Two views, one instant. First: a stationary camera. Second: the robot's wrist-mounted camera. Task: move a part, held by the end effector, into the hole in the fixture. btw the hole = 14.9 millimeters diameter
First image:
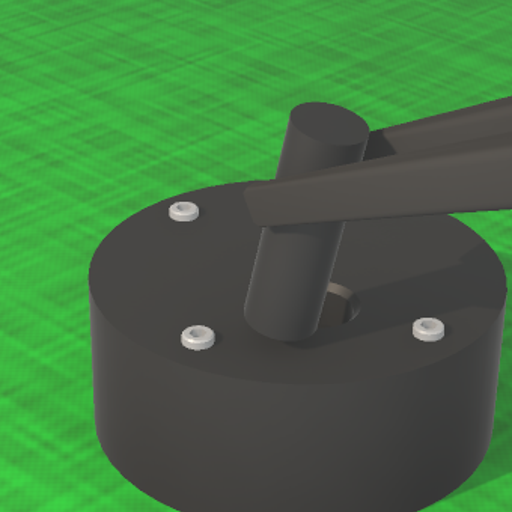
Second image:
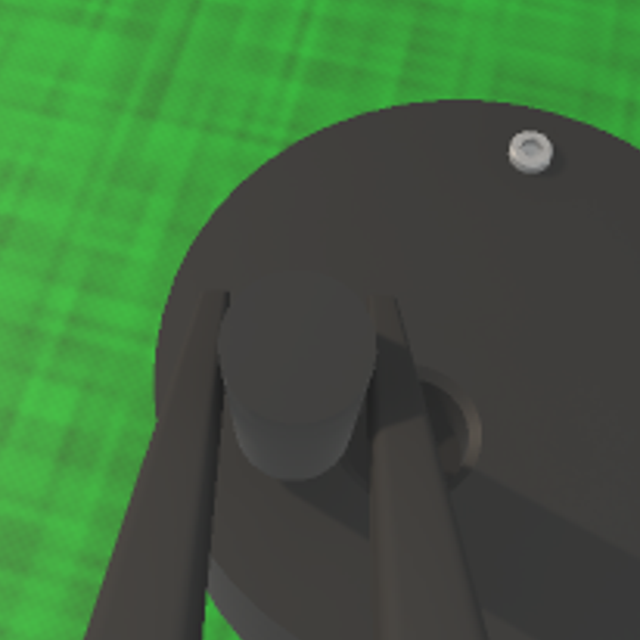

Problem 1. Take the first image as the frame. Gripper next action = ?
Swing the part's top 10° left and 6° to the far side, pivoting on its lower end. Shift the part 5.8 mm right and 11.9 mm to the far side. Then slide it straight in.

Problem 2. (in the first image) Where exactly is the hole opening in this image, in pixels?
(313, 303)

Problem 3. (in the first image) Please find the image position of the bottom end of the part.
(280, 317)

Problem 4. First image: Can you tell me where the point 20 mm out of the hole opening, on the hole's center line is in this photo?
(316, 205)

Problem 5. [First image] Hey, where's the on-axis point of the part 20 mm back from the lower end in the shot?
(304, 223)

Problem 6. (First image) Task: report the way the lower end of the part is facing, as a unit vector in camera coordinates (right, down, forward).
[-0.23, 0.79, 0.57]

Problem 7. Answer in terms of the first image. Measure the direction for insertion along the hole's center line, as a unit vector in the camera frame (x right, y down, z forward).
[-0.05, 0.86, 0.51]

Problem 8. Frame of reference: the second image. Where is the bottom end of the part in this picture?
(293, 422)

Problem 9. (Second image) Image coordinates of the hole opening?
(407, 432)

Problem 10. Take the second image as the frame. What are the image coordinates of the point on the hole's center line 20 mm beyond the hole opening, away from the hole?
(424, 363)

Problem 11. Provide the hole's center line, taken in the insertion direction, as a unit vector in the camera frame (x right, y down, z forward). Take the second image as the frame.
[-0.01, 0.56, 0.83]

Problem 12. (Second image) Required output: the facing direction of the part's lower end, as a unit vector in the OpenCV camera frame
[-0.01, 0.38, 0.93]

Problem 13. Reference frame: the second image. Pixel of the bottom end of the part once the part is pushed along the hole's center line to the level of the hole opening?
(293, 435)

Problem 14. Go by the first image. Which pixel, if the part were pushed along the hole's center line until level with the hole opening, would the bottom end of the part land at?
(280, 336)

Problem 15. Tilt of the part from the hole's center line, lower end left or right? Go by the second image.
Left
